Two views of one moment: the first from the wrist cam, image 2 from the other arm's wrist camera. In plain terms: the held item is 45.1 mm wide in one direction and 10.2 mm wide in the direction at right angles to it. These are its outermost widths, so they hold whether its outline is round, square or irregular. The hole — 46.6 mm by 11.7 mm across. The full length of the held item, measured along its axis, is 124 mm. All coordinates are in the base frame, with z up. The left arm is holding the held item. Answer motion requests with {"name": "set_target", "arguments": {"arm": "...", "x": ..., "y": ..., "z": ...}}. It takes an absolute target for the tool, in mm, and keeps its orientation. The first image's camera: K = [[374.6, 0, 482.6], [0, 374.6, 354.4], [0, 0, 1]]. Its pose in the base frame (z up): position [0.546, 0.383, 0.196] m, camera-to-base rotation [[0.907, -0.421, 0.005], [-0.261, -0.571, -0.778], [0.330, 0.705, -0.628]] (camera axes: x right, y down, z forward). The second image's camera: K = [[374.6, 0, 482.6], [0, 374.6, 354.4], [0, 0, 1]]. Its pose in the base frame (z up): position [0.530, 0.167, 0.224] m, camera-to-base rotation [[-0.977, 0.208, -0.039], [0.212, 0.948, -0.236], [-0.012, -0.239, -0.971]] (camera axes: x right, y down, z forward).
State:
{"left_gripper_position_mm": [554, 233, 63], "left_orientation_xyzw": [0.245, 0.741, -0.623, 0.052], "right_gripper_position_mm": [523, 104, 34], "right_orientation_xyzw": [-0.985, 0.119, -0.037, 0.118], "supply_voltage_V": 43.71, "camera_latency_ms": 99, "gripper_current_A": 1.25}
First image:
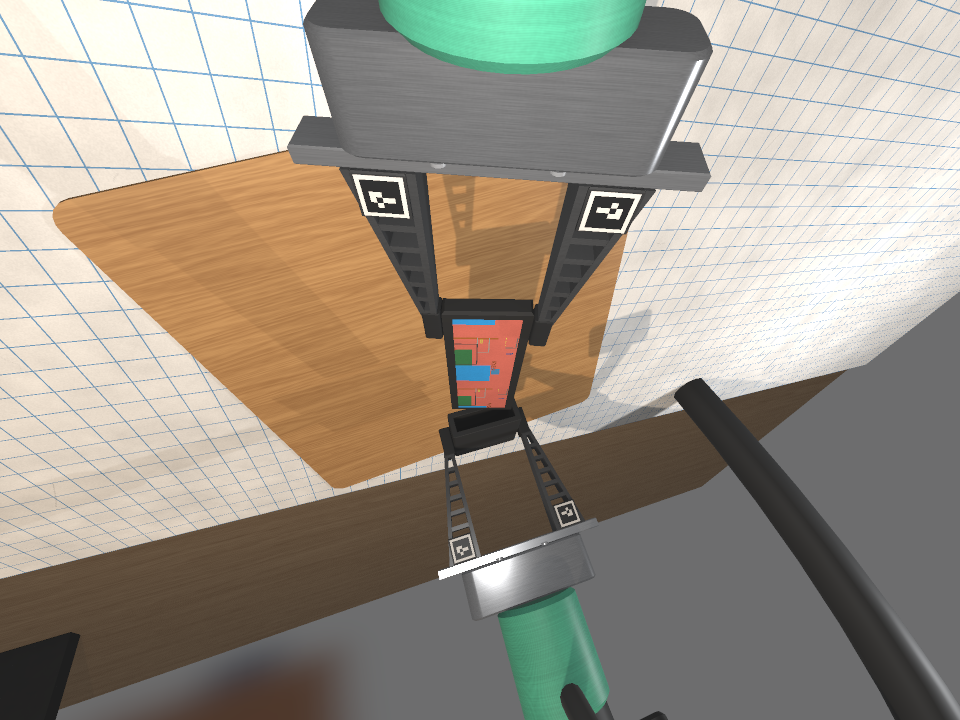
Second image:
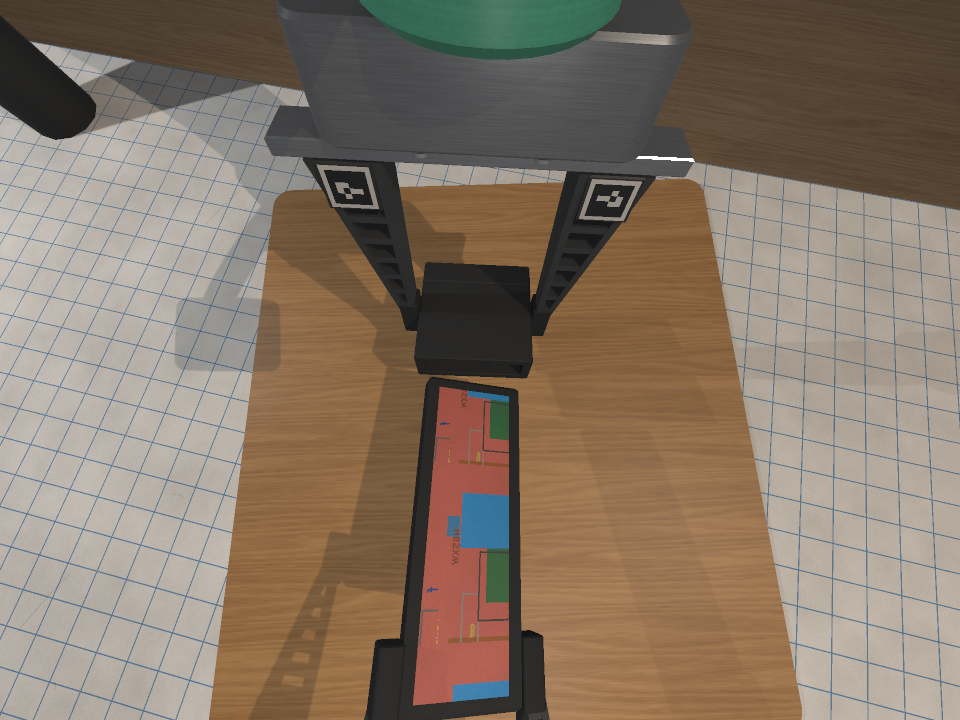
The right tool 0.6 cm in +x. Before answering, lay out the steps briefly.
Now at [523, 104, 34]
Move by [6, 0, 0]
x: 523 + 6 = 529
y: 104 + 0 = 104
z: 34 + 0 = 34
Final answer: {"name": "set_target", "arguments": {"arm": "right", "x": 529, "y": 104, "z": 34}}
